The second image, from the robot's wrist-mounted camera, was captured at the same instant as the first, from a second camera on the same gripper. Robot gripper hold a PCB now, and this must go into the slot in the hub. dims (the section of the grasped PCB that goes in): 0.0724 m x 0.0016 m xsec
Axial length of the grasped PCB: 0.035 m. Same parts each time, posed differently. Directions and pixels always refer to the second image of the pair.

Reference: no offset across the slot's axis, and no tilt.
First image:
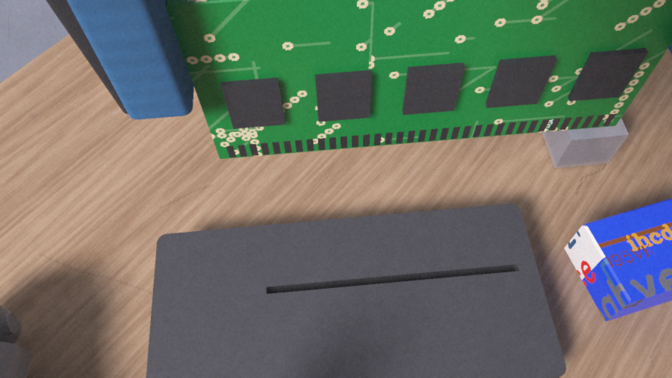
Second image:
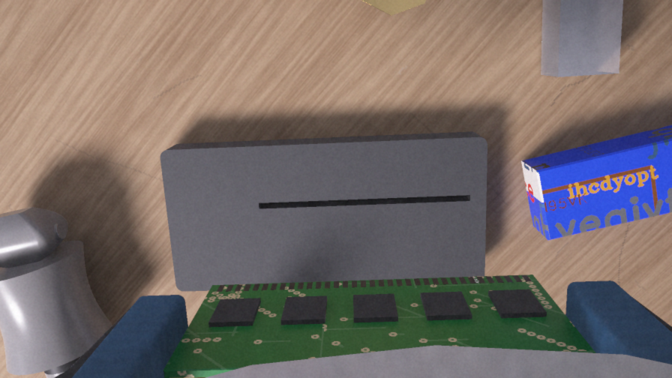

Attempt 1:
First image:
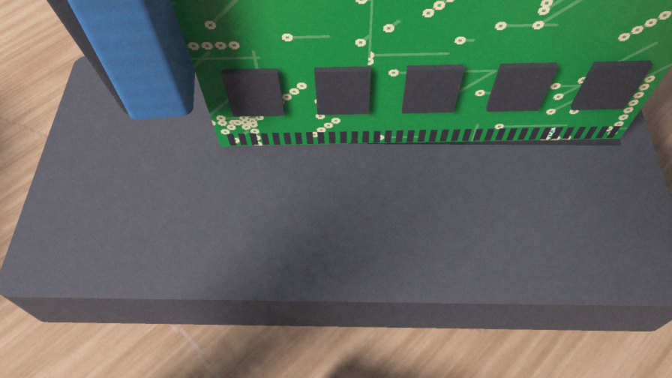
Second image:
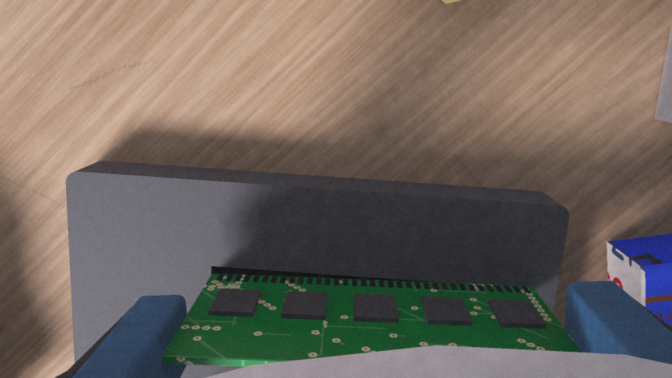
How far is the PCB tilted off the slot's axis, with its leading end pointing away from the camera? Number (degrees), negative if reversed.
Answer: -0.6

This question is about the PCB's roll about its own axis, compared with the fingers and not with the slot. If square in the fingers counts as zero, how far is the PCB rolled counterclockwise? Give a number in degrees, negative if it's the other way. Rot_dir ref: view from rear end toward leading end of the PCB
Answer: -4.5

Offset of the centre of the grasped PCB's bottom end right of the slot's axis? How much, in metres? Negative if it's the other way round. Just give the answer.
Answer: 0.000

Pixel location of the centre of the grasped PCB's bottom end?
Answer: x=371, y=282

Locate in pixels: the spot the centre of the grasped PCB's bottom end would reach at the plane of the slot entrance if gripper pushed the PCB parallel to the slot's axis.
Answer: x=371, y=282

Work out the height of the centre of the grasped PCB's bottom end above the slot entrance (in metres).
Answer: 0.000

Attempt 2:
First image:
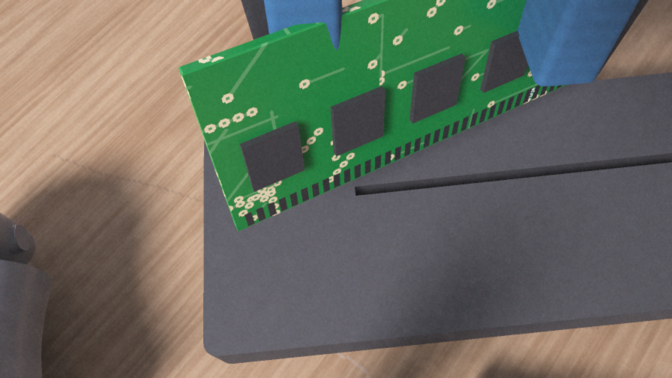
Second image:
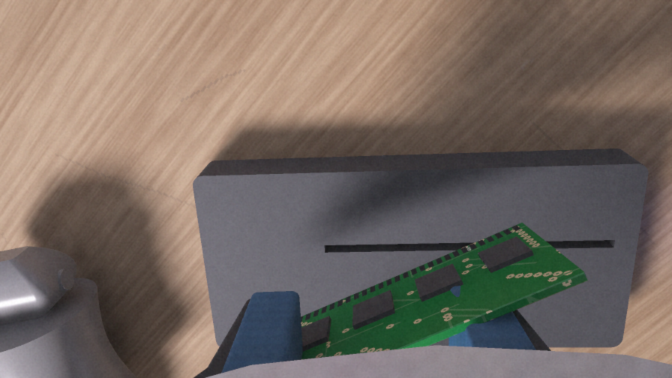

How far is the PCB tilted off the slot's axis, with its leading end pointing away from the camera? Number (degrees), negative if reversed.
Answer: 10.8

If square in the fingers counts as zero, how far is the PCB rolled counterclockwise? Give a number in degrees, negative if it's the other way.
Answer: 22.3

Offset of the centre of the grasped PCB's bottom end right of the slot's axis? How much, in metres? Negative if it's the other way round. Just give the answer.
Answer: -0.024

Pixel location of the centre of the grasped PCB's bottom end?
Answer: x=373, y=289

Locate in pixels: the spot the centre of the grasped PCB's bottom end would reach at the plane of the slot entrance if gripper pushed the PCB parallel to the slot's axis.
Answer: x=373, y=250

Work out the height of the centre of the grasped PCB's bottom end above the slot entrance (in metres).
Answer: 0.019

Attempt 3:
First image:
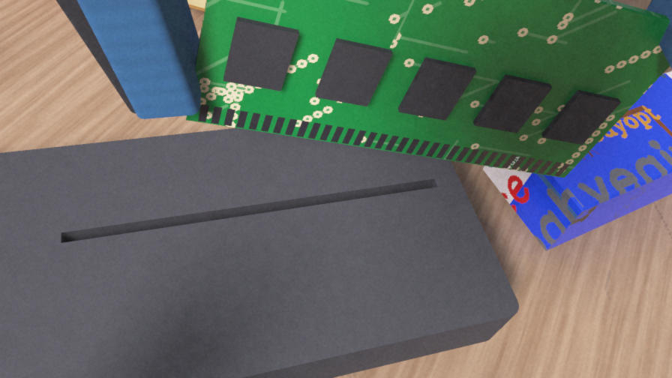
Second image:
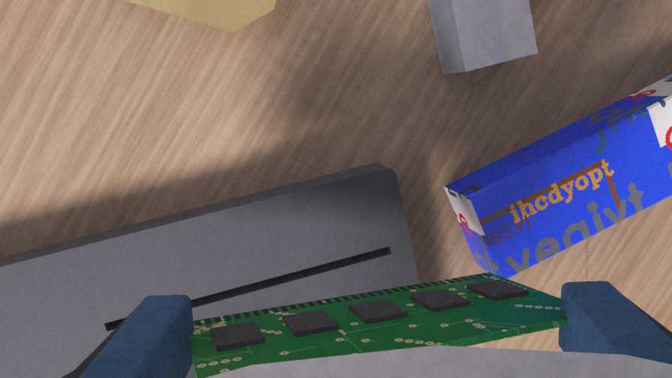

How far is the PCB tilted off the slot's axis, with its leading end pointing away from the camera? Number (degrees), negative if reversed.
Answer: 2.7

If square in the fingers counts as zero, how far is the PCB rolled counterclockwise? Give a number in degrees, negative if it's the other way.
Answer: 1.6

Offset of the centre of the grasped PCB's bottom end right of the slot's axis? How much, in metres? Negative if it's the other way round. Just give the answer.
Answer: 0.022

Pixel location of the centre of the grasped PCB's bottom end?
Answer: x=350, y=298

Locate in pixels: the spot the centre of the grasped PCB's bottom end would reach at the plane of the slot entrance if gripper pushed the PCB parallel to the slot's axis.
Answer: x=338, y=274

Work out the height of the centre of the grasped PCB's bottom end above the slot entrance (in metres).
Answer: 0.017
